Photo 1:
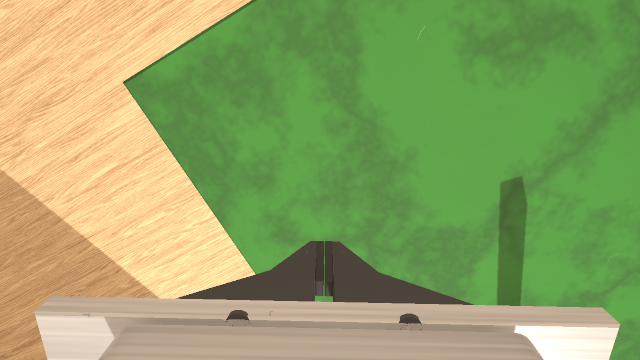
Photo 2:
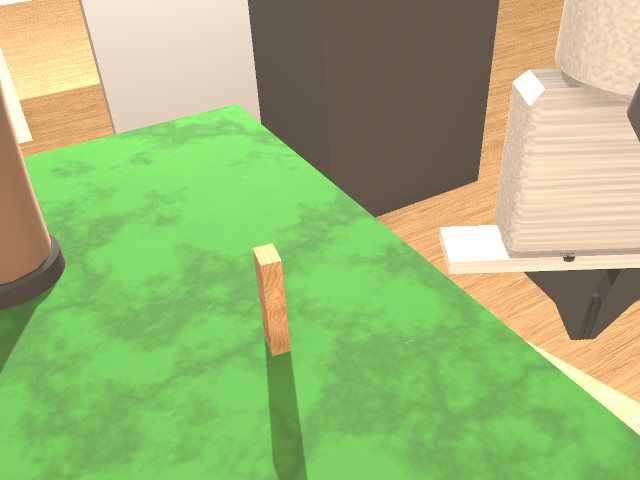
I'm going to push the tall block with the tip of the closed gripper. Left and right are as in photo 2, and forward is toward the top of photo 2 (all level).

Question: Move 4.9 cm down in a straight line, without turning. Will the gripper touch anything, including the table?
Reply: No.
